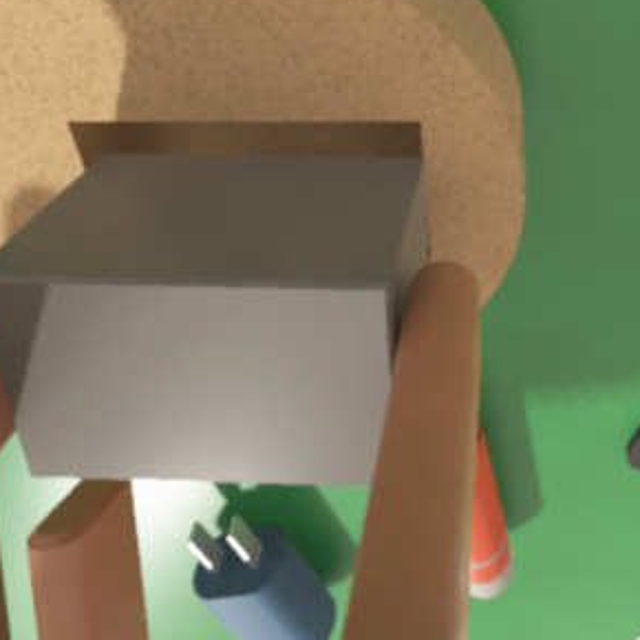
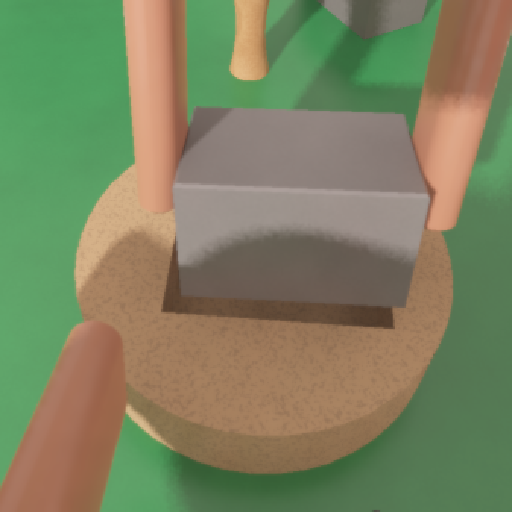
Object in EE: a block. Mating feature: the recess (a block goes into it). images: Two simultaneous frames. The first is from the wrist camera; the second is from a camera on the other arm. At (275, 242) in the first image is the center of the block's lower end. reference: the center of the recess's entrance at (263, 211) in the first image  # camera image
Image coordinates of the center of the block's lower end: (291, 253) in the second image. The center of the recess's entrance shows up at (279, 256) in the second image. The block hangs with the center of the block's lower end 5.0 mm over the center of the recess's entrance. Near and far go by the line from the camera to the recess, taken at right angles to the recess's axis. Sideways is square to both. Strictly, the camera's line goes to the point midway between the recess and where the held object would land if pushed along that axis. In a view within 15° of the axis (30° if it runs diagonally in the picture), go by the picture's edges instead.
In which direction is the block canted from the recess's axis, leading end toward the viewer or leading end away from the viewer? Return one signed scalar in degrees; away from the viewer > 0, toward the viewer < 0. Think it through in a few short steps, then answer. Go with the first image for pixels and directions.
If it were straight, the block would be seen about 47° from end-on
It's seen about 38° from end-on
Its back end leans 47 - 38 = 9° toward the viewer, so its leading end points away from the viewer
Answer: +9

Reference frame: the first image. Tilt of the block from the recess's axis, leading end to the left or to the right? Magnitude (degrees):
Right, 6°

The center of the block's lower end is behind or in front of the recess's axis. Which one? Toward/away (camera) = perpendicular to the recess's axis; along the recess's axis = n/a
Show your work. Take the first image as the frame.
The first image: leading end at (275, 242), recess at (263, 211)
The second image: leading end at (291, 253), recess at (279, 256)
Let g be the gap along the axis, d the offset away from the first image's camera, and s the offset to the right in the first image
s ≈ 4.0 mm
In the first image it looks 4.3 mm out along the axis: 0.71 g + 0.71 d - 0.01 s = 4.3
In the second image it looks 1.0 mm out along the axis: 0.59 g - 0.75 d - 0.28 s = 1.0
Solving: g = 5.0 mm, d = 1.1 mm
Answer: Behind
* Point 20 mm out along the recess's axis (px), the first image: (229, 297)
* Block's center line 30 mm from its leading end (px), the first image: (210, 363)
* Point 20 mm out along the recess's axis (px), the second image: (284, 209)
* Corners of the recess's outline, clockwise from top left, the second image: (182, 195), (380, 208), (394, 329), (160, 312)
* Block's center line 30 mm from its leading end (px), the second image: (298, 162)
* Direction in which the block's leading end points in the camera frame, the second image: [0.00, 0.82, 0.57]
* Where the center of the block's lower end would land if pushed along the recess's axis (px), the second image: (290, 264)
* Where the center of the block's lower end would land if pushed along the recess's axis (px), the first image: (283, 222)

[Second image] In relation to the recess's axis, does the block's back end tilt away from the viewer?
Yes
